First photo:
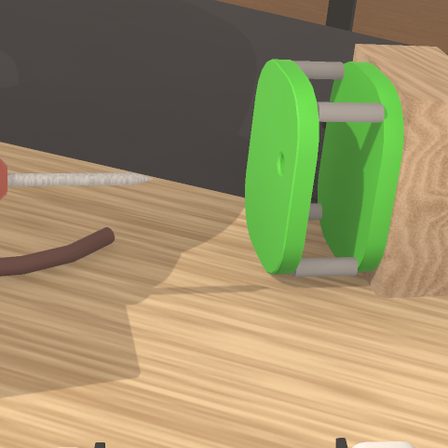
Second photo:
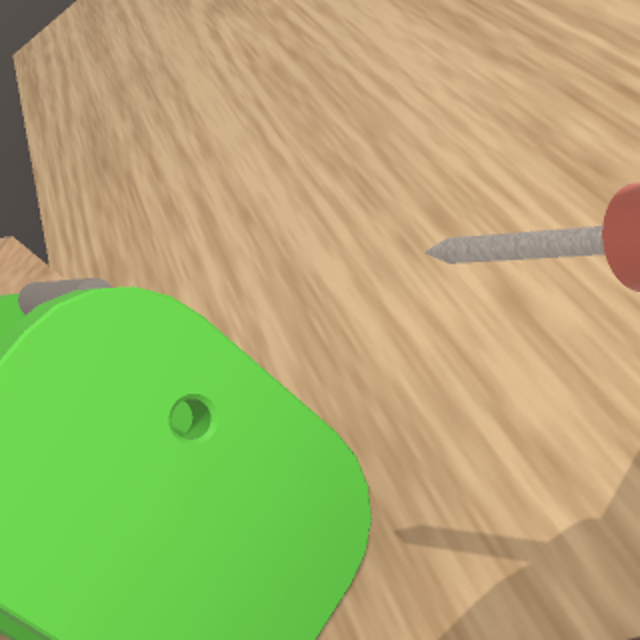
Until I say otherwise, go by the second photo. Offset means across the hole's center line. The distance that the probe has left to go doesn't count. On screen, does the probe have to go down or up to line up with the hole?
Down
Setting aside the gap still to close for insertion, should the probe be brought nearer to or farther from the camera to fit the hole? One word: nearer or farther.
nearer
